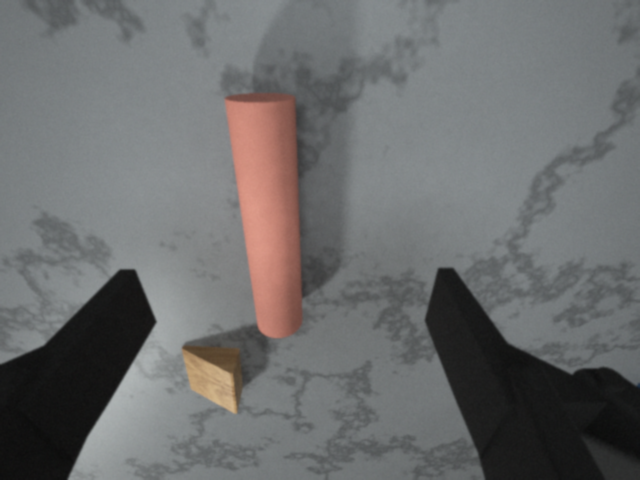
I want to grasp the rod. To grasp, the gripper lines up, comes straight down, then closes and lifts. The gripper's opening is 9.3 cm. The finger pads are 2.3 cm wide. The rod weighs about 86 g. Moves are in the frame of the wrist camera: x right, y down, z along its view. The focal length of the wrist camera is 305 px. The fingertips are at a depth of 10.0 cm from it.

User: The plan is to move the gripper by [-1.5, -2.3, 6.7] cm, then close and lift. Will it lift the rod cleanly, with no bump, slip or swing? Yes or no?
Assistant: Yes

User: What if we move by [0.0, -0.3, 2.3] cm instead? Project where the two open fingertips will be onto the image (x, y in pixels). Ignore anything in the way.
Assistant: [179, 279] and [409, 278]

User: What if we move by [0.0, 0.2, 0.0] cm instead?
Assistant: [147, 303] and [430, 302]

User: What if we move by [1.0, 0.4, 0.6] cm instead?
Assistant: [185, 306] and [452, 305]

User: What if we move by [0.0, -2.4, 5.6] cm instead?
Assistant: [208, 229] and [391, 229]
